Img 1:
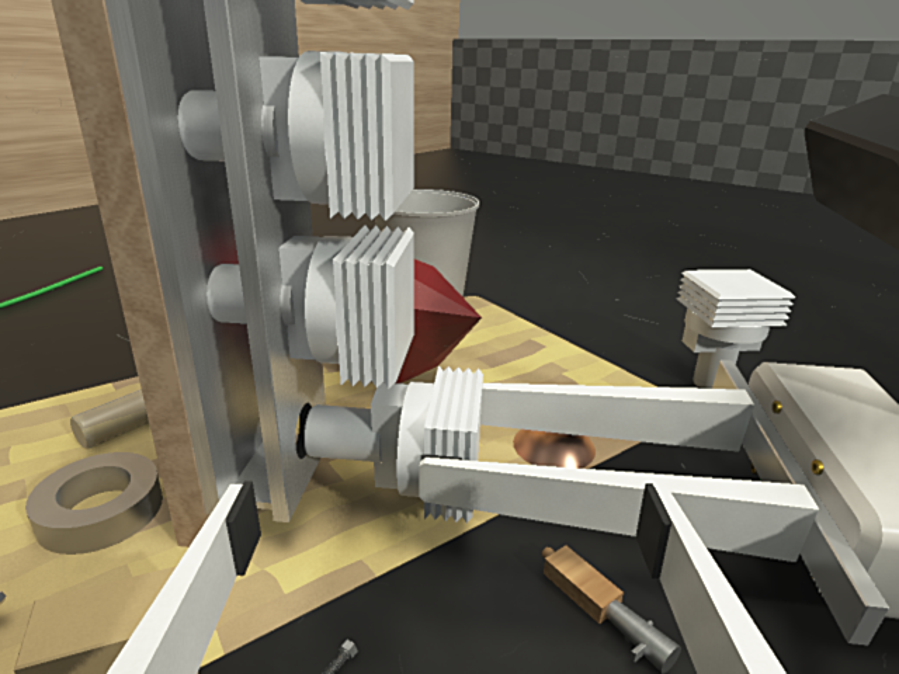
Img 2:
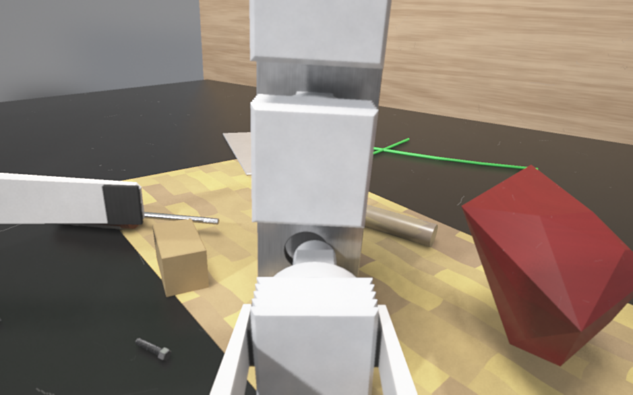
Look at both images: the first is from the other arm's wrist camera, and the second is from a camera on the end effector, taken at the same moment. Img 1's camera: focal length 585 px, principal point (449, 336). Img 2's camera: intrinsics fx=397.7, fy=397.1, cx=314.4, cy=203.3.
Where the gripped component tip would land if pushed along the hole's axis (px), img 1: (309, 429)

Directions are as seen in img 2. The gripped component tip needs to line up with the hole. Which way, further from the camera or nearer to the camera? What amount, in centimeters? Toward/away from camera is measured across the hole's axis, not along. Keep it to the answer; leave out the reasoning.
Nearer, 0.26 cm

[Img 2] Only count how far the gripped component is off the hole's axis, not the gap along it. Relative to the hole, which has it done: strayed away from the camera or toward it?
away
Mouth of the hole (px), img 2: (306, 251)
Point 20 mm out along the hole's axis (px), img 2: (305, 275)

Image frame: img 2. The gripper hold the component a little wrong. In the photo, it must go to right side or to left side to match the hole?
Left side

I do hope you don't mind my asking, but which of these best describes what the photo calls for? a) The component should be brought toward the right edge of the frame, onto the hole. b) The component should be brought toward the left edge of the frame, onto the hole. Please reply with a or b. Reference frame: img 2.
b
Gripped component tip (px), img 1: (312, 430)
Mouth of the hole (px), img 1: (305, 430)
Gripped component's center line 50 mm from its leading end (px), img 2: (314, 331)
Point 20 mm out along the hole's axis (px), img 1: (356, 434)
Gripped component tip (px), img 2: (314, 257)
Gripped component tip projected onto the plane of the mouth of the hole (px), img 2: (314, 256)
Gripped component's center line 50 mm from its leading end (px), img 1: (440, 440)

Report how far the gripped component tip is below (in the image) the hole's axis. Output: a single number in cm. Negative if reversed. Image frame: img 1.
-0.04
